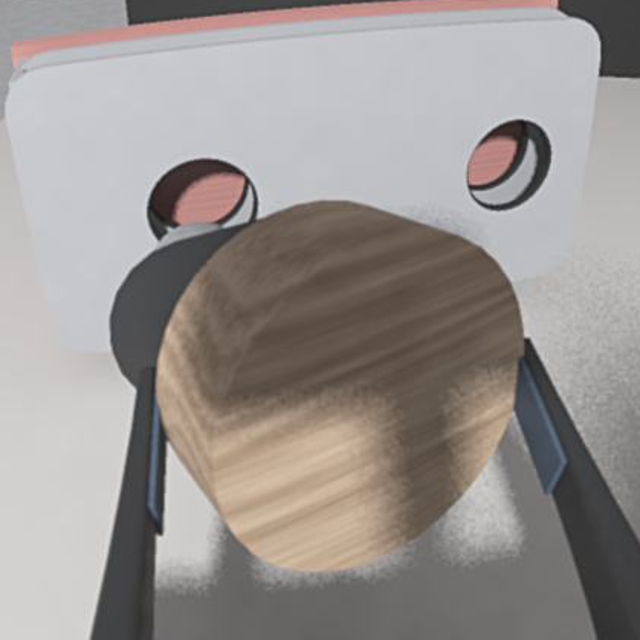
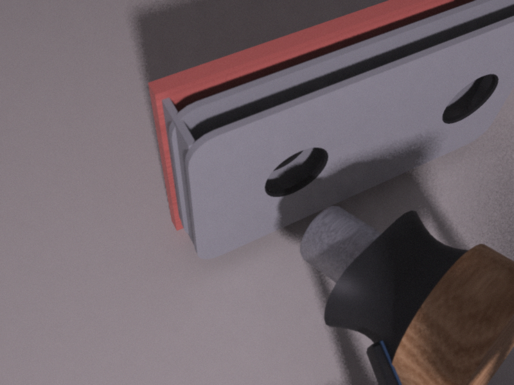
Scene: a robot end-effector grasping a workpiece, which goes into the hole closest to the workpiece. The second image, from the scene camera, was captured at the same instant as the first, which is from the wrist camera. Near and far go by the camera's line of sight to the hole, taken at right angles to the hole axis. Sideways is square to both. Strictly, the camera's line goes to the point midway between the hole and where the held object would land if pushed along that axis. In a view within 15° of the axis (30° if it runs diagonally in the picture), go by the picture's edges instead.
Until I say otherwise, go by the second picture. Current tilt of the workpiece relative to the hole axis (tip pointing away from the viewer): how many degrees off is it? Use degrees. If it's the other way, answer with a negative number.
6

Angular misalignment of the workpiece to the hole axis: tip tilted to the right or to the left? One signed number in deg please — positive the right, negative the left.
-20

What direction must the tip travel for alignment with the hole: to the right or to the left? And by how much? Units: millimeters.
Right, 5.7 mm

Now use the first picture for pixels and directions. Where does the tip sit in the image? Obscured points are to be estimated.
[194, 272]

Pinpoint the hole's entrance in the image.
[203, 210]

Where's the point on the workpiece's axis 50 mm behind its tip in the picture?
[295, 348]

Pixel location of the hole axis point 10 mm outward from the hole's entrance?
[207, 227]

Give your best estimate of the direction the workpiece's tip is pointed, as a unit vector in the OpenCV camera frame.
[-0.43, -0.17, 0.89]

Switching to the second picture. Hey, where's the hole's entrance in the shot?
[296, 173]

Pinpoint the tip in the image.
[320, 232]

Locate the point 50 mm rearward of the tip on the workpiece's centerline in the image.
[424, 302]

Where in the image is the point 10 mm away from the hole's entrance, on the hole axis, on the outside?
[308, 190]

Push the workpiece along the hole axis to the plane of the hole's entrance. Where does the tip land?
[285, 179]

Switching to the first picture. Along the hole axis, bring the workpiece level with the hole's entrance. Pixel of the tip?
[182, 215]
